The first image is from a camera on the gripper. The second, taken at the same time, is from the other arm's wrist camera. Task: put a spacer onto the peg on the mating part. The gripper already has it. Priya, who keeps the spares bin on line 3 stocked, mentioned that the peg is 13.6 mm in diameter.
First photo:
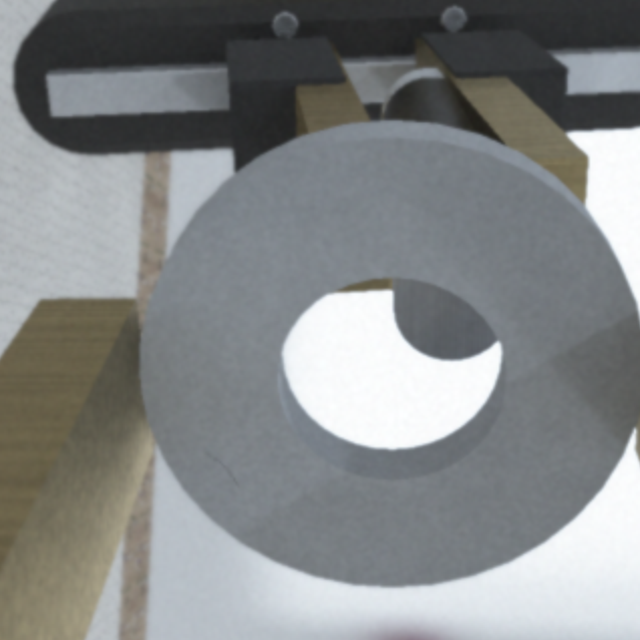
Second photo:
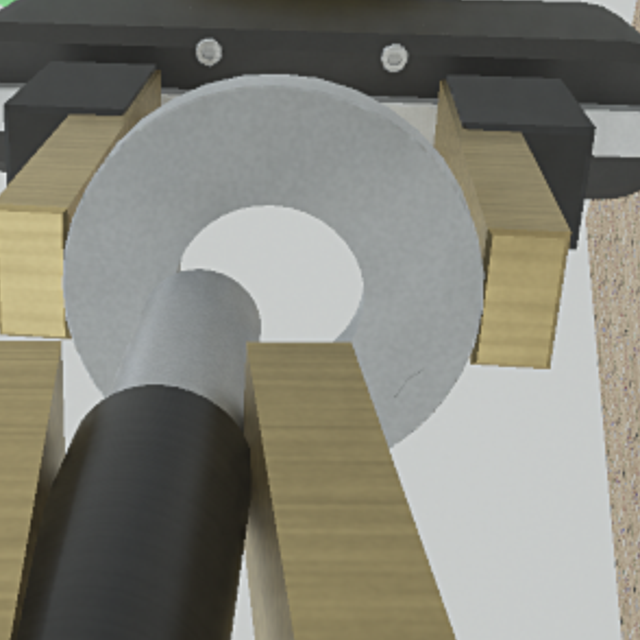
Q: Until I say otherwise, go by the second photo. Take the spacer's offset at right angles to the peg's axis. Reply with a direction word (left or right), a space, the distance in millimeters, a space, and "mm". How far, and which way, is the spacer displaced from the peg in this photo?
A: right 6.9 mm
